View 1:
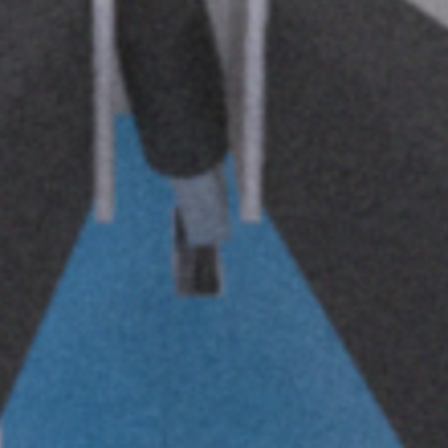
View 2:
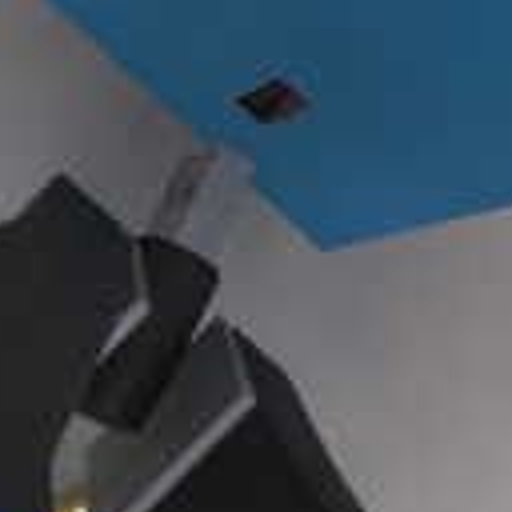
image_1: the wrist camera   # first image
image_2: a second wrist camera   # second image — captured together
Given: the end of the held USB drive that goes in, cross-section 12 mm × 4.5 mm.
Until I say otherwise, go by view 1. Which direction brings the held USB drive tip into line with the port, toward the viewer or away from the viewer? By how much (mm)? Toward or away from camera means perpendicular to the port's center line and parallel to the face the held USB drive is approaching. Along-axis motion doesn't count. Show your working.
View 1: tip at (208, 203), port at (196, 250)
View 2: tip at (220, 158), port at (272, 103)
Let g be the gap along the axis, d the offset away from view 1's camera, and s the offset to the right in view 1
s ≈ 1.0 mm
In view 1 it looks 5.2 mm out along the axis: 0.61 g + 0.8 d = 5.2
In view 2 it looks 8.1 mm out along the axis: 0.9 g + 0.41 d - 0.13 s = 8.1
Solving: g = 9.5 mm, d = -0.7 mm
So: Away, 0.7 mm

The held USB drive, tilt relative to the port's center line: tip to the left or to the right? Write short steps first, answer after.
Tip at (208, 203)
20 mm back along its center line: (173, 72)
If it were straight, that would be at (215, 79)
The difference has a component of 42.9 px to the left
At about 9.86 px/mm, that's 42.9 / 9.86 = 4.4 mm
Its tail end leans asin(4.4 / 20) = 13° that way, so its tip points to the right
So: Right

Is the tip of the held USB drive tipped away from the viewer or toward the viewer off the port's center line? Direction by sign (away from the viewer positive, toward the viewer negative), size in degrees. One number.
-3
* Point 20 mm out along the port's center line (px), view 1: (203, 135)
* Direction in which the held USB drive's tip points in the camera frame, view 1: [0.21, 0.74, 0.64]
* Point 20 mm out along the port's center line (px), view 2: (166, 238)
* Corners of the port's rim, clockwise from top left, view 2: (234, 99), (280, 76), (312, 106), (264, 127)
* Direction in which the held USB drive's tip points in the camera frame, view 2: [0.45, -0.89, 0.11]
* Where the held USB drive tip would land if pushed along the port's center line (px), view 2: (268, 96)
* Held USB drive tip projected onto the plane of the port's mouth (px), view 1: (205, 255)
